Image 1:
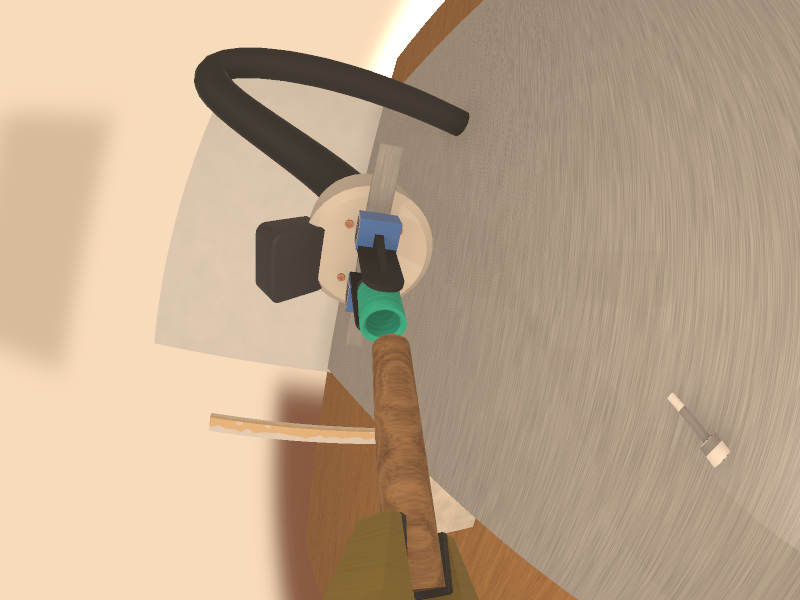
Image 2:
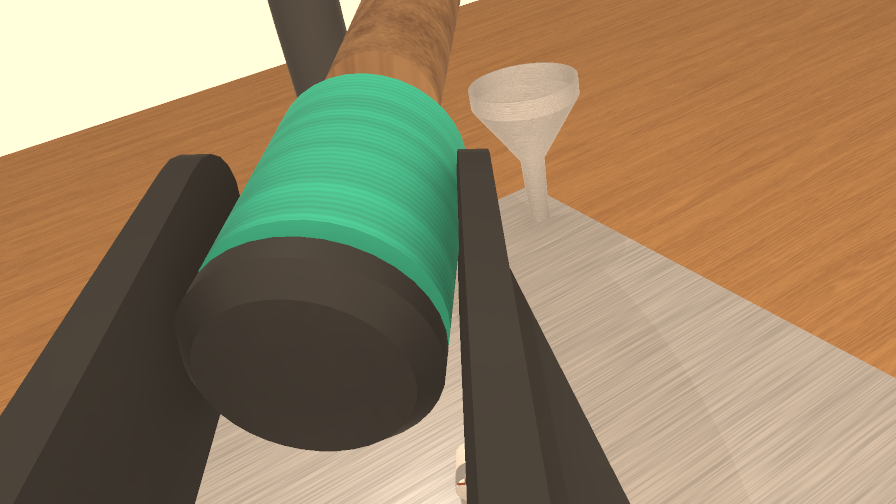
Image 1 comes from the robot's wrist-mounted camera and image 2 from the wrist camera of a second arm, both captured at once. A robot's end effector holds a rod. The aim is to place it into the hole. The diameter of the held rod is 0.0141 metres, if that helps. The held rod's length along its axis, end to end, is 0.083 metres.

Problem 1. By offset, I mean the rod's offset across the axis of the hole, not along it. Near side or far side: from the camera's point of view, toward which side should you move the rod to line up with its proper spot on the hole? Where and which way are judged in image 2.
Near side

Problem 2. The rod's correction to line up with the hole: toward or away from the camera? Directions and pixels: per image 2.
Toward

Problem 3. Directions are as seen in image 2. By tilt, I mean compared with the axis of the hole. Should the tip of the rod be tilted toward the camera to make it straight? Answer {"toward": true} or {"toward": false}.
{"toward": true}

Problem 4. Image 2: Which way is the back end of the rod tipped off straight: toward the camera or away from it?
The back end is tipped toward the camera.

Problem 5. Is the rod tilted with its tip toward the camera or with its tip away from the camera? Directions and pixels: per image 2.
It's tilted 3° with its tip away from the camera.

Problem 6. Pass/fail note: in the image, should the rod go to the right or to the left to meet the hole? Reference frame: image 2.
To the right

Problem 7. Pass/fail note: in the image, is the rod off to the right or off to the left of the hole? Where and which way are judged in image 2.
Off to the left

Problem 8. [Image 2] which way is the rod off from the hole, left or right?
left
